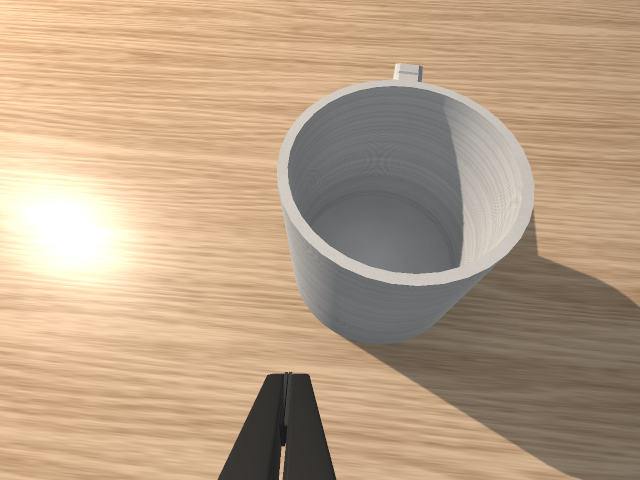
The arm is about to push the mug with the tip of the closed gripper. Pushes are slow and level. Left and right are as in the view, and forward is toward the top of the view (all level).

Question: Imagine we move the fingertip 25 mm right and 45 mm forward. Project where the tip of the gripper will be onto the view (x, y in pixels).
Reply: [363, 245]

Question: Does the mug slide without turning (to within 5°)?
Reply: Yes.

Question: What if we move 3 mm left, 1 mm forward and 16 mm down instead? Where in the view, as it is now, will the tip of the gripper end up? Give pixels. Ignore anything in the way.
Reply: [283, 383]

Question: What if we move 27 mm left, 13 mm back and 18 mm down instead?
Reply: [208, 431]

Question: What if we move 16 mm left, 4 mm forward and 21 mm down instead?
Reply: [250, 375]
